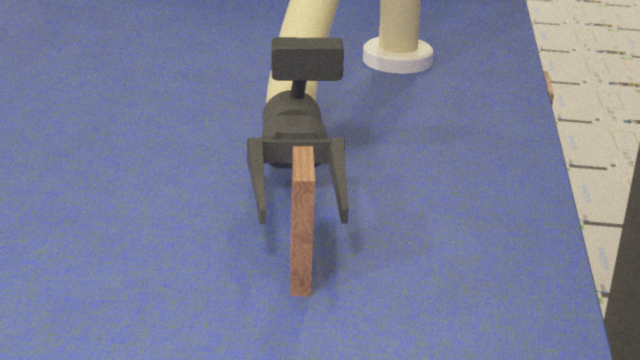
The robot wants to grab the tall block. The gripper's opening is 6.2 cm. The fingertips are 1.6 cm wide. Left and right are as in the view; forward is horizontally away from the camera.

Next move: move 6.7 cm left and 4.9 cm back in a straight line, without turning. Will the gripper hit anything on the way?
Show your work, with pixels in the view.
Path of the gripper's tip: [303, 216] to [216, 244]
Height above the table: 4.9 cm to 4.9 cm
After 3.0 cm, a finger hits the tall block at [309, 214].
Answer: Yes.
